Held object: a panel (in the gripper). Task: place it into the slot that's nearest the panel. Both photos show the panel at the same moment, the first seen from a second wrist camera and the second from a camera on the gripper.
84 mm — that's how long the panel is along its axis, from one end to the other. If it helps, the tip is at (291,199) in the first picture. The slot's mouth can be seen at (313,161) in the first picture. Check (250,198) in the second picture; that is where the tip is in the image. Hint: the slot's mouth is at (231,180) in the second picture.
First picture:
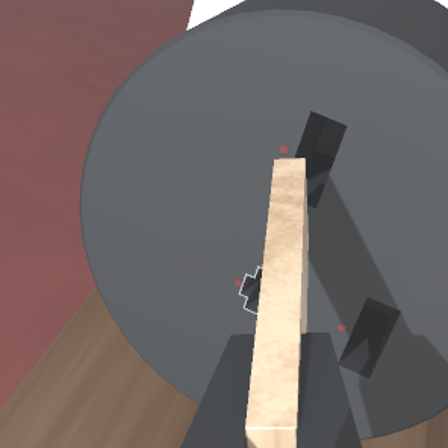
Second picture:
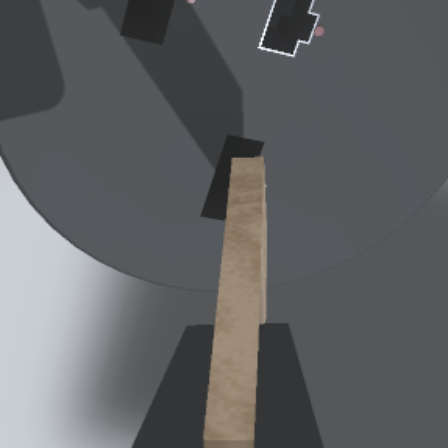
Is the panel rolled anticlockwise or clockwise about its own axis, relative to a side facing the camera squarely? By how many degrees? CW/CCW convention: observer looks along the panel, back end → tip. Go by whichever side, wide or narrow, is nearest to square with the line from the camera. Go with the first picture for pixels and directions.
6° anticlockwise

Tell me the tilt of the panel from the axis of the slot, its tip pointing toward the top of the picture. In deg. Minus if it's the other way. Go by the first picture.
5

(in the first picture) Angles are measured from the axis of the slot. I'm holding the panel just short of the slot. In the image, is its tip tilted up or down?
Up

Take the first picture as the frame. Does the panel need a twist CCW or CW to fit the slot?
It needs a 21° twist CW.

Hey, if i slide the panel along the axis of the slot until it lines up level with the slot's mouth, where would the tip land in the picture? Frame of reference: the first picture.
(308,176)

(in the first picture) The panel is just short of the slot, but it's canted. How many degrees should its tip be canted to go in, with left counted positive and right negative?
-13°

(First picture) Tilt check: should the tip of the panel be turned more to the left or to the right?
right

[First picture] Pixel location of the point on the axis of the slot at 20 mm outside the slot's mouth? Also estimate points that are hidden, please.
(290,191)

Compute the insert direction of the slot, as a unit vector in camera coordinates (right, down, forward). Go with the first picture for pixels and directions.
[0.27, -0.44, 0.86]

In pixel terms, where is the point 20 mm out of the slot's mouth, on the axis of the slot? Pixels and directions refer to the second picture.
(250,228)

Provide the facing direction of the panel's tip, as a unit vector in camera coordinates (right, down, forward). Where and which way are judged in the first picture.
[0.04, -0.52, 0.85]

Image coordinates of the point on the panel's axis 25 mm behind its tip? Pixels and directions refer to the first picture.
(288,258)

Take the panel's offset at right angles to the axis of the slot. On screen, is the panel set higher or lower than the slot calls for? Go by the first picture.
lower

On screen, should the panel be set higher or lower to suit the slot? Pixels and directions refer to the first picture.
higher

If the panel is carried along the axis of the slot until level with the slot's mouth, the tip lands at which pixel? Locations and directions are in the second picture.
(236,164)

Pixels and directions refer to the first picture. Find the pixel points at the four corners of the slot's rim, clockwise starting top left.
(310,110), (347,125), (316,208), (281,194)

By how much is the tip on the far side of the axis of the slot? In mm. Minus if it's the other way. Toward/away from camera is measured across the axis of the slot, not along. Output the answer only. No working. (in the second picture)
-3

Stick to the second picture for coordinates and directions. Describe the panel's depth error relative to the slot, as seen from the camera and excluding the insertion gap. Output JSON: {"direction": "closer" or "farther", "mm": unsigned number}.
{"direction": "closer", "mm": 3}

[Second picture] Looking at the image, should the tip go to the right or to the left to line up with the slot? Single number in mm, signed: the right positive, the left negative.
-2

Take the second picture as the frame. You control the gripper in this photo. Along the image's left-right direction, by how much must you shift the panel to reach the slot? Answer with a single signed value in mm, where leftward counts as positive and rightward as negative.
+2 mm

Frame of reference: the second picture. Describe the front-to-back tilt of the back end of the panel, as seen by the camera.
Leaning toward the camera
